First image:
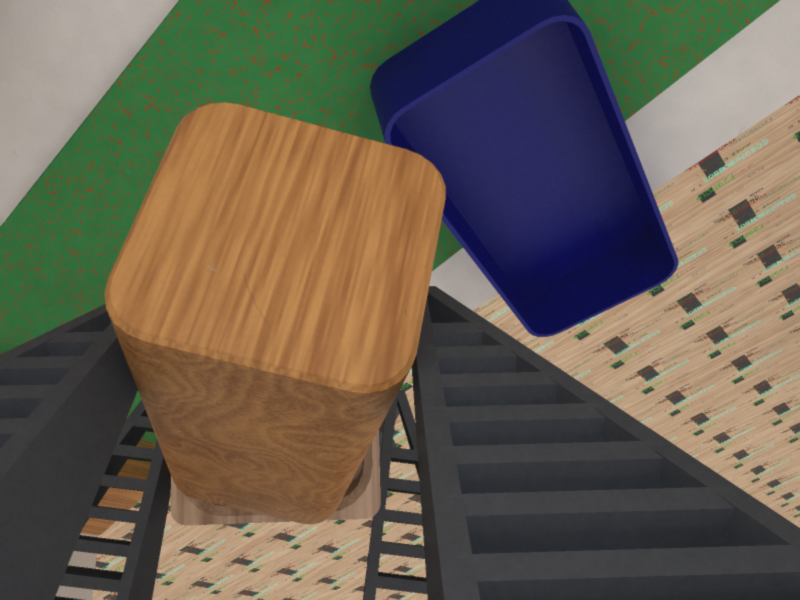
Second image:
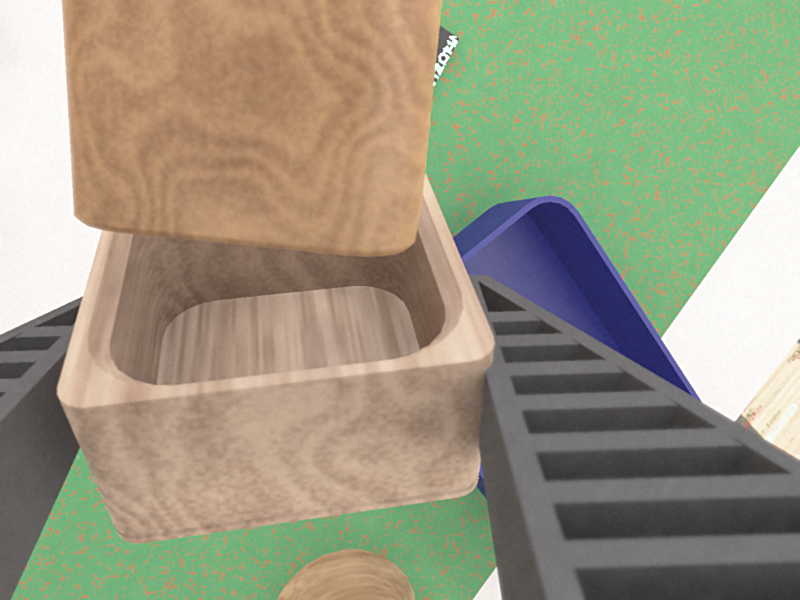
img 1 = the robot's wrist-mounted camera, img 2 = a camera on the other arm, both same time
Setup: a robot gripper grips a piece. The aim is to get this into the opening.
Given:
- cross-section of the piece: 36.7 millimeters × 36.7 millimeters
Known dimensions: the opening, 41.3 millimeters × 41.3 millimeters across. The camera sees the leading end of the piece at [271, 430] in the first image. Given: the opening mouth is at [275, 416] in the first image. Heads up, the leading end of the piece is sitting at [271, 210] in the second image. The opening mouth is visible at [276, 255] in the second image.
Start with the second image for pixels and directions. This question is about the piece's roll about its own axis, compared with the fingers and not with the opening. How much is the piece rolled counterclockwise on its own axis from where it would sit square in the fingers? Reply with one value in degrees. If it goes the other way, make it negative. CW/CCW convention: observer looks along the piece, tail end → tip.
-12.3
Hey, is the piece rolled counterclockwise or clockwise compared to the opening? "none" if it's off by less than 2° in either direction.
clockwise
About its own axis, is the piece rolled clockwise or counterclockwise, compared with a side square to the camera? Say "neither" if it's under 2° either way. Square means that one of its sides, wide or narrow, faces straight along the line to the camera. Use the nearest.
clockwise
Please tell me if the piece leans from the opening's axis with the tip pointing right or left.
left
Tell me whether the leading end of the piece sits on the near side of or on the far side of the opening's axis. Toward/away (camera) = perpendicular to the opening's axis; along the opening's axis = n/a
near side
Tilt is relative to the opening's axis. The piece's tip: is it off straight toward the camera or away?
Toward, by 19.4°.
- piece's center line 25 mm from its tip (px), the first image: [275, 391]
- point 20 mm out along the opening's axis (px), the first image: [264, 418]
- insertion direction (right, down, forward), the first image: [-0.05, 0.14, 0.99]
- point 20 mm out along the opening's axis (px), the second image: [258, 116]
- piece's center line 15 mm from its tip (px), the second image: [275, 85]
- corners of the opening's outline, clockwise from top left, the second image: [136, 191], [400, 169], [462, 339], [93, 382]
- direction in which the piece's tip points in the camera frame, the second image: [-0.08, 0.95, 0.31]
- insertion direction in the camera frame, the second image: [0.00, 0.78, 0.63]
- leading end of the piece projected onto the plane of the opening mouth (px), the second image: [278, 268]
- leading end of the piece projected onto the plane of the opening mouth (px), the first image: [276, 428]
